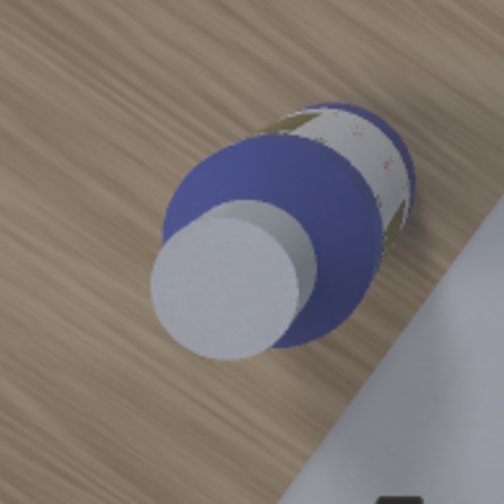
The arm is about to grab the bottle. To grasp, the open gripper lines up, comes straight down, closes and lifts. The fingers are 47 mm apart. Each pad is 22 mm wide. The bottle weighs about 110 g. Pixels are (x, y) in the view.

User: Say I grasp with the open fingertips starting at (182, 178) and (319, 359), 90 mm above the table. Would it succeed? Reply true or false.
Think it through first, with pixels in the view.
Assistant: Way in: clear.
The fingers overlap it by 17 mm from their tips.
Width at the pads: 27 mm
Once gripped, the pads press on it head-on.
Weight: about 110 g
Center of mass: (299, 216), 0 mm horizontally from the middle of where it's gripped
The pads can hold that.
Answer: true
